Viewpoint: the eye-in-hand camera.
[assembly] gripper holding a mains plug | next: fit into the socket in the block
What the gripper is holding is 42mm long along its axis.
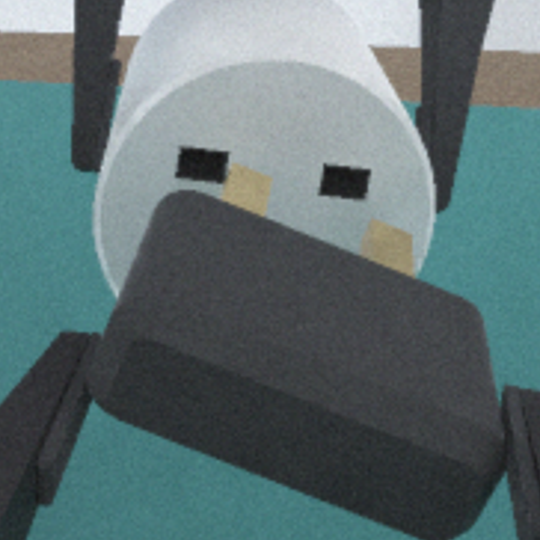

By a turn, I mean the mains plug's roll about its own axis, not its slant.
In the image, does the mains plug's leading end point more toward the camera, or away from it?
Away
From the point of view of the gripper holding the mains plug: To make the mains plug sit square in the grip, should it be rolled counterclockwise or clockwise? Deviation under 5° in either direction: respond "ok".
Counterclockwise
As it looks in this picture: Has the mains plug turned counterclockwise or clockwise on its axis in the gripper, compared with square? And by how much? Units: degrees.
Clockwise, 17°
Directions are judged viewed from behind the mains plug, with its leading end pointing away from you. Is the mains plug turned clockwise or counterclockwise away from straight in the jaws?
Clockwise
